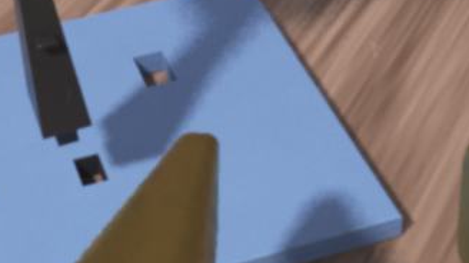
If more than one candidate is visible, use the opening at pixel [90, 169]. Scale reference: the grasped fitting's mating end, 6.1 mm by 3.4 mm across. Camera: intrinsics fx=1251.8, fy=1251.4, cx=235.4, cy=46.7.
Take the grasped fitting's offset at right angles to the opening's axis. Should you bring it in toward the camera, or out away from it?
Out away from it

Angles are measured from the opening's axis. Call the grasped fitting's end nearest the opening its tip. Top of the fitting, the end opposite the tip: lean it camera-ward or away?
Camera-ward

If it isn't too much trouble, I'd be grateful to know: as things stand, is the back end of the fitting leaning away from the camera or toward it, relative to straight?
Away

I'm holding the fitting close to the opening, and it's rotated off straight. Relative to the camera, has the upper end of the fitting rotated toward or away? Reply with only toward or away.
away

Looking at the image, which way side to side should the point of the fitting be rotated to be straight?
Left

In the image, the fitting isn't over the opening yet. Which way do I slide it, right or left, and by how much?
Right, 3.2 mm

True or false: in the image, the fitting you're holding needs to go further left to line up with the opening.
False

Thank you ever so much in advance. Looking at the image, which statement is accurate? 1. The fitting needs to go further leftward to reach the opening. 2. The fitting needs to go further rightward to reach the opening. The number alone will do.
2
